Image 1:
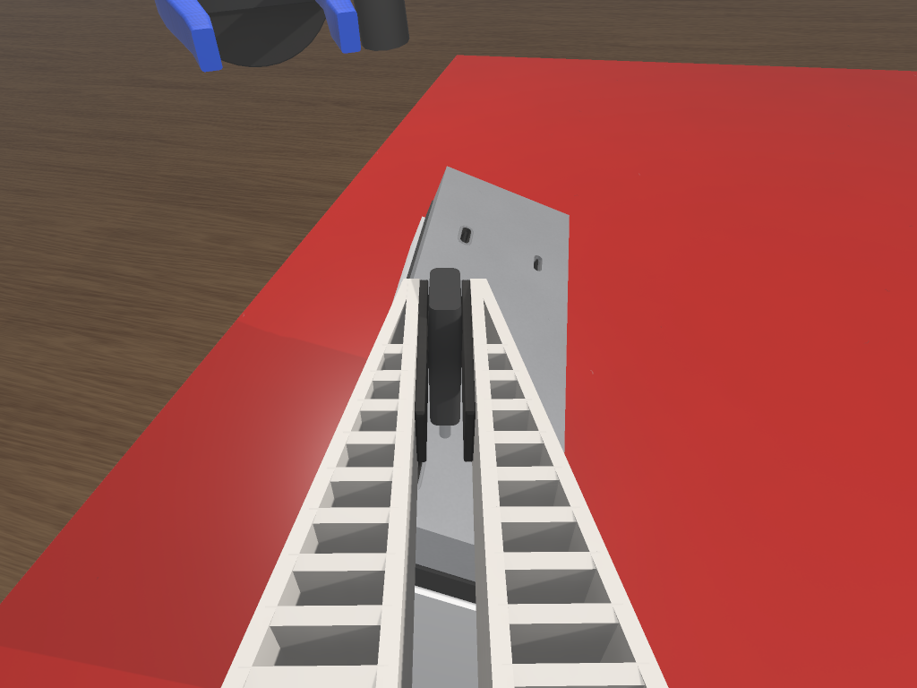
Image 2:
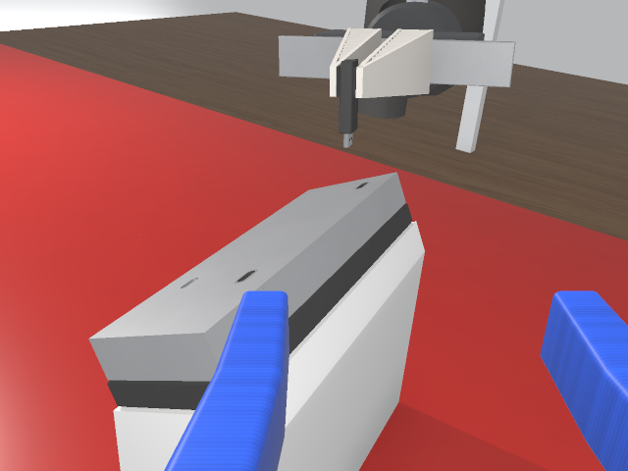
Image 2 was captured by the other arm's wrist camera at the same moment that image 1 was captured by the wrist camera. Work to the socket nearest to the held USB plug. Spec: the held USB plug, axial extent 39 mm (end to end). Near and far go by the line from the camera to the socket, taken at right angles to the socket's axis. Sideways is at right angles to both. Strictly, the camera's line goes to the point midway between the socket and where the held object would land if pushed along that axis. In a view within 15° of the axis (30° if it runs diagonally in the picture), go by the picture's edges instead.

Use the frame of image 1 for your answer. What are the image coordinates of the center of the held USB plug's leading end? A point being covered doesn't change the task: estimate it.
(445, 423)
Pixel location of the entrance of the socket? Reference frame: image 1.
(413, 470)
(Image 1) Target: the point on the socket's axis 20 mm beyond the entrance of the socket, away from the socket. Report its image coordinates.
(441, 422)
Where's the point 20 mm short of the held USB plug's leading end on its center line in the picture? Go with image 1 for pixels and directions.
(445, 360)
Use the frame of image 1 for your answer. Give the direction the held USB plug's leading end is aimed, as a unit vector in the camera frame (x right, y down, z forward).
[-0.01, 0.70, 0.72]
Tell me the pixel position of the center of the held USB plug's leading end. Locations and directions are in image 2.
(348, 145)
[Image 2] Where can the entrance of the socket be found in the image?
(361, 185)
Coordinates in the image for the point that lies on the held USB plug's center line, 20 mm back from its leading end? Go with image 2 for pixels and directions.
(348, 102)
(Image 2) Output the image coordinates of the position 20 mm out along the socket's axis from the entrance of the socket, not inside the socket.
(349, 145)
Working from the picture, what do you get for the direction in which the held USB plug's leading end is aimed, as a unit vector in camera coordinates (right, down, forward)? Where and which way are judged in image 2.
[0.00, 0.92, 0.39]
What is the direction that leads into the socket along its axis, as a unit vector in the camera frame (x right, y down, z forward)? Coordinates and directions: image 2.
[0.31, 0.92, 0.26]
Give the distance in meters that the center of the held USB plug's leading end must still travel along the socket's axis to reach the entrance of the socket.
0.0201 m
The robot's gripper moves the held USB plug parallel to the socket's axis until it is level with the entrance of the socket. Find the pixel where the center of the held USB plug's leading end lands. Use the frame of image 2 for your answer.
(360, 186)
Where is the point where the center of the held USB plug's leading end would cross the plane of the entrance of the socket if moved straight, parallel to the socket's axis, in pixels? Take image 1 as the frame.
(417, 471)
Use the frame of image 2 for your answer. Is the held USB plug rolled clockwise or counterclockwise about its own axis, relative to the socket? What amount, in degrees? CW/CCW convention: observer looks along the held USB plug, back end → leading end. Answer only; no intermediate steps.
Counterclockwise, 8.8 degrees
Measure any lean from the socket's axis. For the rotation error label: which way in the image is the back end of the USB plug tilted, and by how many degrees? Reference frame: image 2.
Right, 17.8°
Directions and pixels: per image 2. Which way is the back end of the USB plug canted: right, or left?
It's canted right.
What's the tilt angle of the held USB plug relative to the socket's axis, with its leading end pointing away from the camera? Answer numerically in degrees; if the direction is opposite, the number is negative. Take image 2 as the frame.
+7.3
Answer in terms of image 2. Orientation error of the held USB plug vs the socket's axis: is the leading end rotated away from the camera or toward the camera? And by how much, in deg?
Away, 7.3 degrees
